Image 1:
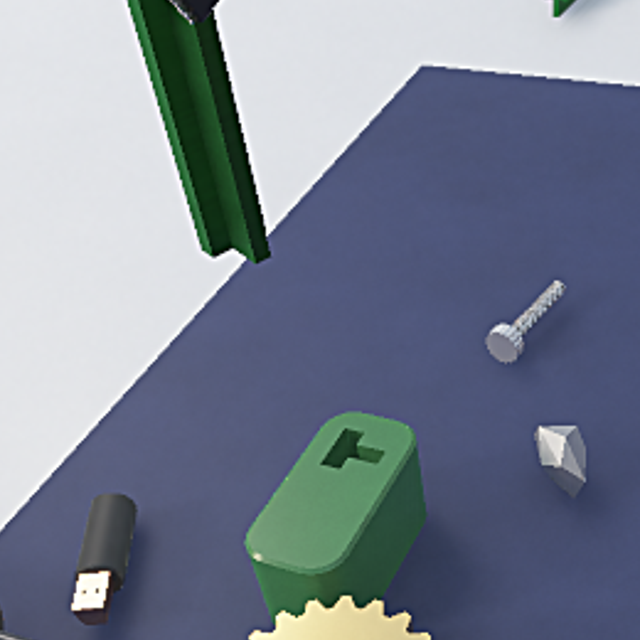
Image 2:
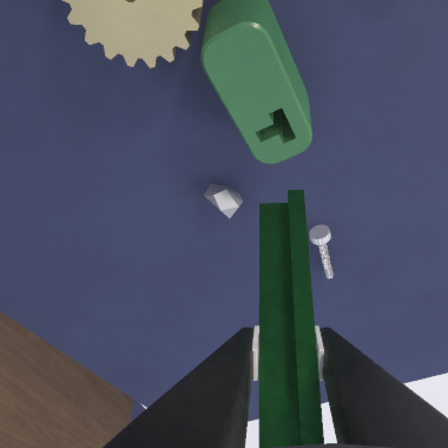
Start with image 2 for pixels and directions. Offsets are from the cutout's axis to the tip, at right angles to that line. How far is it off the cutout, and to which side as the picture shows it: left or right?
1.9 mm to the right
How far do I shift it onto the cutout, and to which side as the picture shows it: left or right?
1.9 mm to the left
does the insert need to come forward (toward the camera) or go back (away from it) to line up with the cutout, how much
back, 15.4 mm
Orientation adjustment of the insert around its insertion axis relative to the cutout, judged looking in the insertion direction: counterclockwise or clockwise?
counterclockwise
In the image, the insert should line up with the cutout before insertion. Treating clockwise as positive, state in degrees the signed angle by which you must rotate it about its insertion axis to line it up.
-26°
